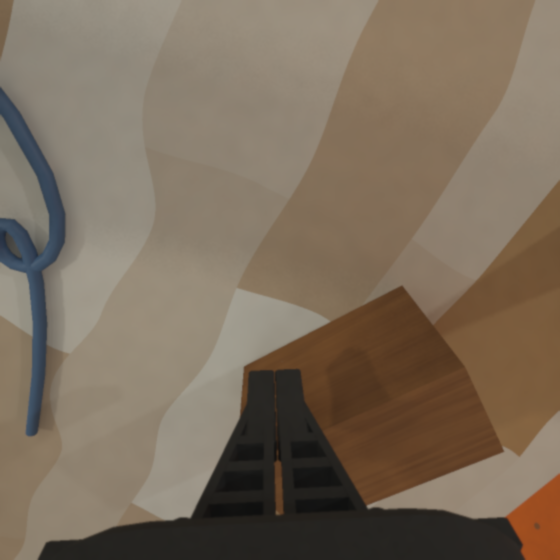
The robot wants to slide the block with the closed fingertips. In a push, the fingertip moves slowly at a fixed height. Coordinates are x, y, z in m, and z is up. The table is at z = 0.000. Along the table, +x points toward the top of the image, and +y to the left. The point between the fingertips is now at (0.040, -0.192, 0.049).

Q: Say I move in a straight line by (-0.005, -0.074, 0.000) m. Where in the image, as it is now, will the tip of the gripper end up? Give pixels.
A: (475, 384)

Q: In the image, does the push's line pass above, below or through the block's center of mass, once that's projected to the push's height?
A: Above it

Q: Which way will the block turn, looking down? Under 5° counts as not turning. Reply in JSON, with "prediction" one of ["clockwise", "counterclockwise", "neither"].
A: {"prediction": "clockwise"}

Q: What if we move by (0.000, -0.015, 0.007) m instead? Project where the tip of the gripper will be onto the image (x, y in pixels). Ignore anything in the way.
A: (320, 392)

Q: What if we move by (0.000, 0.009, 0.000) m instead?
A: (250, 379)
